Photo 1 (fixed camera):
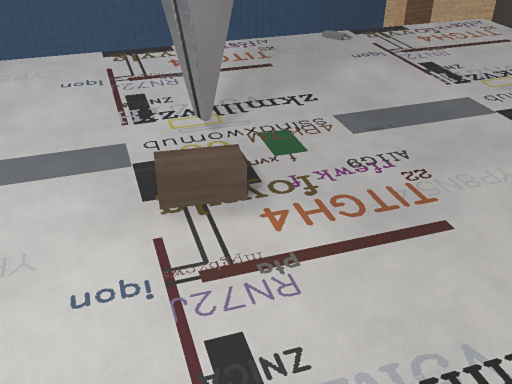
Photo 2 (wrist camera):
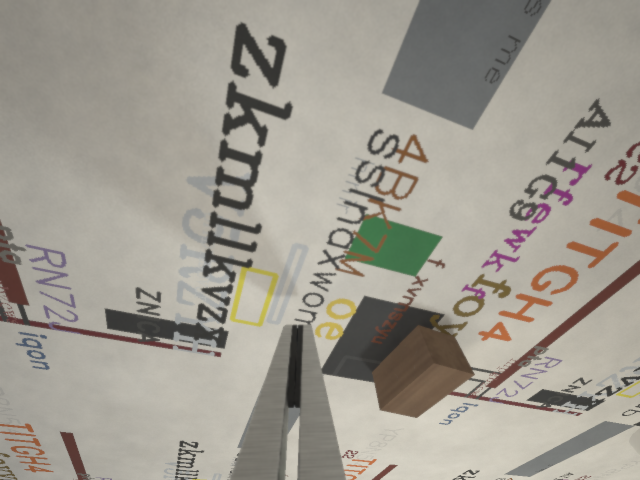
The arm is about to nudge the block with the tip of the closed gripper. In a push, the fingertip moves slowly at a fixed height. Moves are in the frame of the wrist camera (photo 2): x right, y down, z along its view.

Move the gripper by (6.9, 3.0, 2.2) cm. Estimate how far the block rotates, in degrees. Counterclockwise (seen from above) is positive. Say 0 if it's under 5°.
-48

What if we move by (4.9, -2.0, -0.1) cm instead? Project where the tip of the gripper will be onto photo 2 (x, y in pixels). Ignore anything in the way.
(409, 281)

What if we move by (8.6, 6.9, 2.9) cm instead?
(458, 435)
